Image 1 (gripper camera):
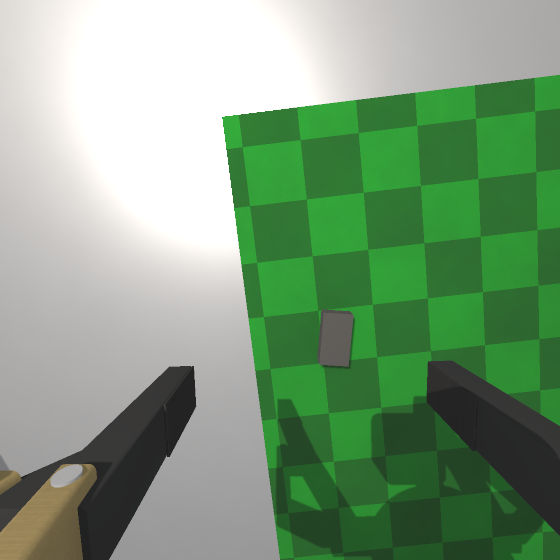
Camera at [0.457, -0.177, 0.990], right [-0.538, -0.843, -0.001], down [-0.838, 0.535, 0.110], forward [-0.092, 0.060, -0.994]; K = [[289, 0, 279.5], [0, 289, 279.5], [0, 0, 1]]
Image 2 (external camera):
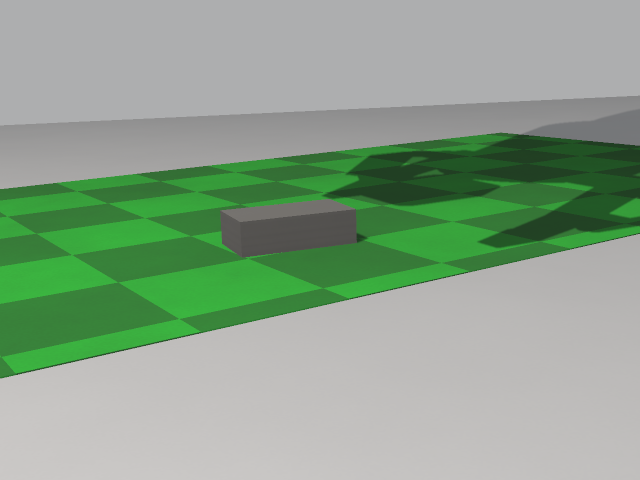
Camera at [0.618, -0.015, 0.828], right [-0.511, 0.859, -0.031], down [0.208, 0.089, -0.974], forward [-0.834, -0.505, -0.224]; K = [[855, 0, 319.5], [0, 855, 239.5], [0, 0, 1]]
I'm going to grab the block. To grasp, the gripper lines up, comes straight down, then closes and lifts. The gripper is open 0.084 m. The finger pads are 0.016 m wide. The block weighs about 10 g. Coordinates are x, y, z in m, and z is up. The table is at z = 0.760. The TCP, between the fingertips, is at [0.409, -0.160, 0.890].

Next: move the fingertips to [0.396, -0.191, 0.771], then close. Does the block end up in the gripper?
No.

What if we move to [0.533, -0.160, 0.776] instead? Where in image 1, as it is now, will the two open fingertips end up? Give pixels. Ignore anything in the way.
[144, 172] and [261, 169]

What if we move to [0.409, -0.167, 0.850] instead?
[230, 340] and [398, 337]

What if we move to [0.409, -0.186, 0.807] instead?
[265, 304] and [396, 301]

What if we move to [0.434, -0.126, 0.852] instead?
[132, 344] and [302, 340]

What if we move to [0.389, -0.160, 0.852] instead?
[240, 382] and [408, 379]

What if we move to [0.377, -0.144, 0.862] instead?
[222, 430] and [399, 427]

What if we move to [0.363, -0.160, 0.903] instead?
[262, 517] and [515, 512]
